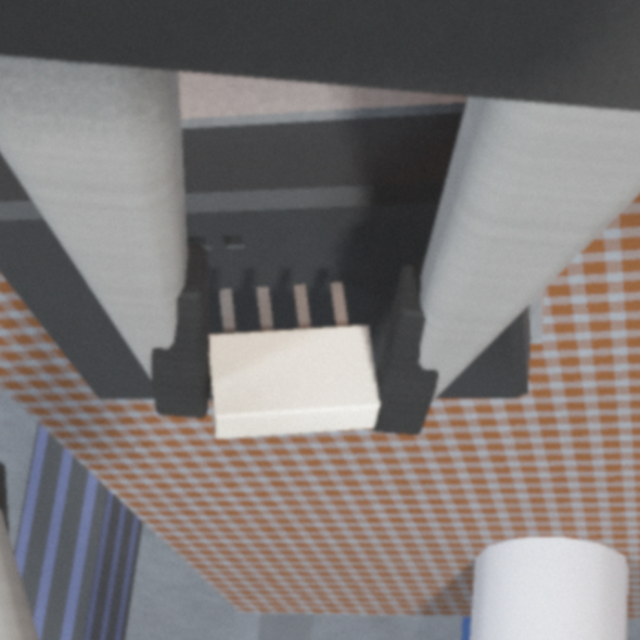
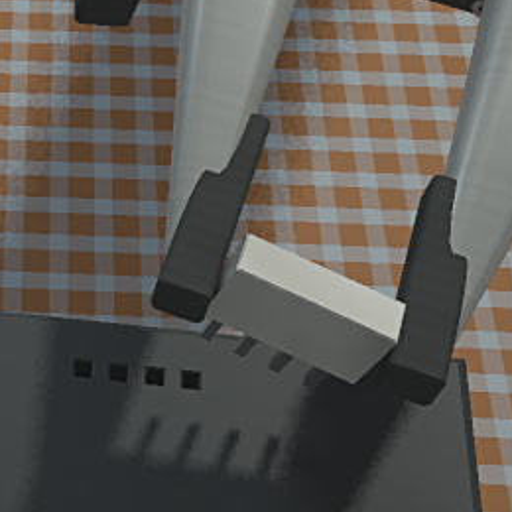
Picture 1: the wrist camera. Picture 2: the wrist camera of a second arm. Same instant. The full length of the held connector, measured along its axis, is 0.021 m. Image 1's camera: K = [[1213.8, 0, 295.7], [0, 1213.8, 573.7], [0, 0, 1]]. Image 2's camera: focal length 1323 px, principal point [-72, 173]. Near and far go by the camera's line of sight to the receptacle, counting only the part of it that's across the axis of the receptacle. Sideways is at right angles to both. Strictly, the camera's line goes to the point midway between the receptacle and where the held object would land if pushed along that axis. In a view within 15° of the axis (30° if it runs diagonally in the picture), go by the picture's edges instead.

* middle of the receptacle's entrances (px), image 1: [181, 243]
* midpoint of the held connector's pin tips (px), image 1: [280, 289]
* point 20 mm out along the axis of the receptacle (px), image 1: [162, 369]
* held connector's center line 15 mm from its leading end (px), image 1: [292, 384]
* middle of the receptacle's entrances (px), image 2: [137, 374]
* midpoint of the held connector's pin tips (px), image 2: [257, 358]
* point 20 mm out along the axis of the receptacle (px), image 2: [152, 305]
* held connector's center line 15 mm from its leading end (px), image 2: [302, 307]
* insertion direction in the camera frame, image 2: [0.03, 0.57, 0.82]
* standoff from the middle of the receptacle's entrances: 8 mm
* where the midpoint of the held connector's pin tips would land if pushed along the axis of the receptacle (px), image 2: [247, 384]
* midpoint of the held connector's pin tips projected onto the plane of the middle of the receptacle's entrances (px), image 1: [287, 239]
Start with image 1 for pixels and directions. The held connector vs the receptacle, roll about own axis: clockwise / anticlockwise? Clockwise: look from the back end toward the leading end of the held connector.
clockwise
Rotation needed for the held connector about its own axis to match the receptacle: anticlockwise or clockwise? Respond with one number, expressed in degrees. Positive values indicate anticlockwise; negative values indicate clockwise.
+15
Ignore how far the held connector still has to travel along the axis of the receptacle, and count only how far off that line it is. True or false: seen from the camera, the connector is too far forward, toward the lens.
True
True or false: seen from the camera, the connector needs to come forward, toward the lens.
False
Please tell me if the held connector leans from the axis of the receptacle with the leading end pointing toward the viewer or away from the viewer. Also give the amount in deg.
4 degrees away
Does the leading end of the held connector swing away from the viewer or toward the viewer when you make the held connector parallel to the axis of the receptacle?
toward
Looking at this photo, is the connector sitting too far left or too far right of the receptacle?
It's sitting too far right.
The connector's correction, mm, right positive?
-15 mm
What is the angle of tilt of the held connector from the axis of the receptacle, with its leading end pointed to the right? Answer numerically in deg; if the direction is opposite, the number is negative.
-11
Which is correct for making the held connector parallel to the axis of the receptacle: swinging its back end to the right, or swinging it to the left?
left
